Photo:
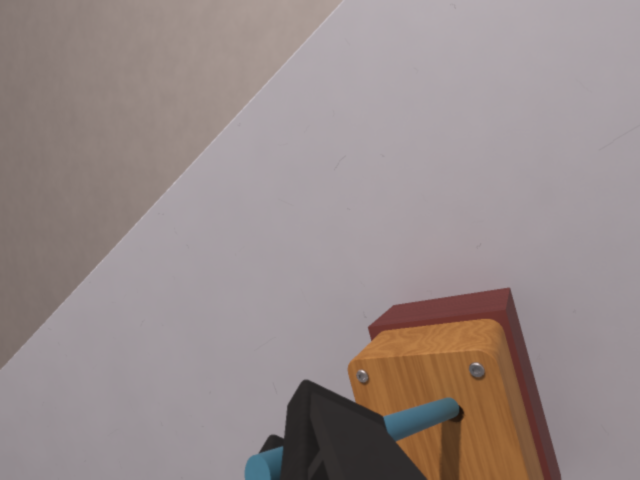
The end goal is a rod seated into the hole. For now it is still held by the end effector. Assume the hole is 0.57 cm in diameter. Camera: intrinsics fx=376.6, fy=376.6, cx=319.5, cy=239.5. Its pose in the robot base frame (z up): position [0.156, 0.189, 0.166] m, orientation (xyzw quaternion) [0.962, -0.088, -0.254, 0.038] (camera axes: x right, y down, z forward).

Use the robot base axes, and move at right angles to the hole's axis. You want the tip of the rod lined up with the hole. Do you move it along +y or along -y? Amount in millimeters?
2 mm -y

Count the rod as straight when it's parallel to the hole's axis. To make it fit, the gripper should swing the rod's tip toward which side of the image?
Left

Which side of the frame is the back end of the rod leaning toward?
Left

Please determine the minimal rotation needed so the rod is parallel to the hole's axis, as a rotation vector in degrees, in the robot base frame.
[20, 8, 0]

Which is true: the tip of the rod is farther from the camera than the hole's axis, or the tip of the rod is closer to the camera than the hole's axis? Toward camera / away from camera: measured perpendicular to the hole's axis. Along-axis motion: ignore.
closer

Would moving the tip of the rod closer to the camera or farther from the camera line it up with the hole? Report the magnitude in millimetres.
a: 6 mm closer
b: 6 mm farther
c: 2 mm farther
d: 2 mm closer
c

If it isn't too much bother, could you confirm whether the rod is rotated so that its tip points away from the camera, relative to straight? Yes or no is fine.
Yes

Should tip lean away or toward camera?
toward

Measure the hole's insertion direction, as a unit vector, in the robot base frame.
[0.00, 0.00, -1.00]

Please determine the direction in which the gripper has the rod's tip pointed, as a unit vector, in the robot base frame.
[0.13, -0.34, -0.93]
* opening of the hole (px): (453, 413)
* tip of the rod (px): (449, 407)
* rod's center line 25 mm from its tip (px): (410, 421)
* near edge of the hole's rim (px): (456, 404)
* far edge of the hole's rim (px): (450, 421)
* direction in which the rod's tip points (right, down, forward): [0.63, 0.20, 0.75]
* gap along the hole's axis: 1 mm
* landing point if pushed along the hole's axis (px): (450, 405)
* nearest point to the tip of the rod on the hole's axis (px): (452, 415)
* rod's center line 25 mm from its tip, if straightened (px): (429, 463)
